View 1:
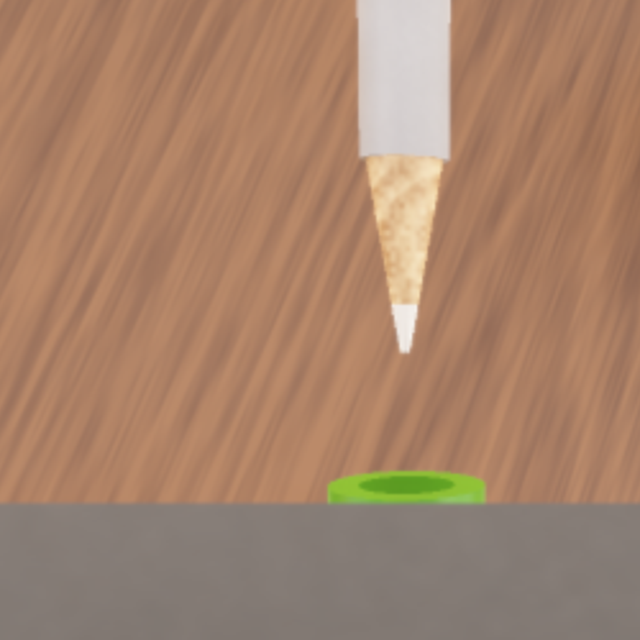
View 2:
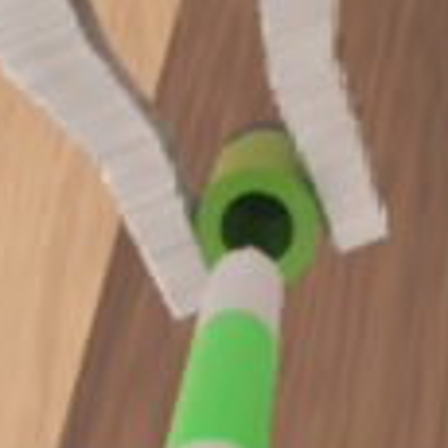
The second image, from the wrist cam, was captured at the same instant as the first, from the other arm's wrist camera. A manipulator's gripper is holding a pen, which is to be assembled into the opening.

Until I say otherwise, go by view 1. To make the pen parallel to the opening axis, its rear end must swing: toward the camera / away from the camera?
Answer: toward
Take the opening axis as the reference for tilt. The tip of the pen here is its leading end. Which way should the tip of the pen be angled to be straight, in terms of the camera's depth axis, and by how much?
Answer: Away from the camera, 2°
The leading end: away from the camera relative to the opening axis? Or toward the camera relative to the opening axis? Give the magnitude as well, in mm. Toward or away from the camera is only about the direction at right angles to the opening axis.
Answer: 0.0 mm
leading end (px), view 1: [405, 351]
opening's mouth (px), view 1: [406, 484]
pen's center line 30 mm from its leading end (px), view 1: [404, 48]
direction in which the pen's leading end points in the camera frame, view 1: [-0.02, 0.97, 0.22]
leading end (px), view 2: [252, 249]
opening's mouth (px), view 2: [256, 229]
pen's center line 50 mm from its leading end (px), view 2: [232, 360]
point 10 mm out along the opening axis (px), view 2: [254, 243]
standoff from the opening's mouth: 14.4 mm
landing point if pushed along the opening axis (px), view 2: [256, 229]
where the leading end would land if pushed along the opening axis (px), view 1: [407, 484]
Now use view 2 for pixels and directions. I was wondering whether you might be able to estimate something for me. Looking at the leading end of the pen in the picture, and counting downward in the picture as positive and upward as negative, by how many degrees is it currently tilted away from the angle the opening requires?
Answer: -2°
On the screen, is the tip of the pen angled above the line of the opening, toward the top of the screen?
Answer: Yes
